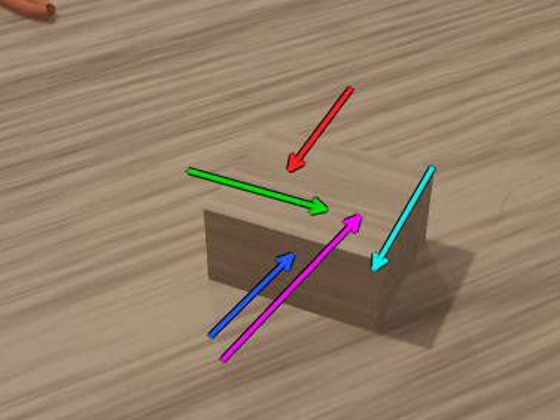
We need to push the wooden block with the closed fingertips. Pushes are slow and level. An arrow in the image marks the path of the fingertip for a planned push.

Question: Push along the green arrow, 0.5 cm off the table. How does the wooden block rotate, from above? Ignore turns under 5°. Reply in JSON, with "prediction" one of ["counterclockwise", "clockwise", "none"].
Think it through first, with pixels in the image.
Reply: The push goes from [189, 170] to [324, 209].
In the image, it goes mostly right.
The center of mass is at [319, 225]. Projected to the push's height, it's at [319, 238].
The push's line passes above the center of mass.
Pushing right, above the center of mass, turns it clockwise.
Answer: {"prediction": "clockwise"}
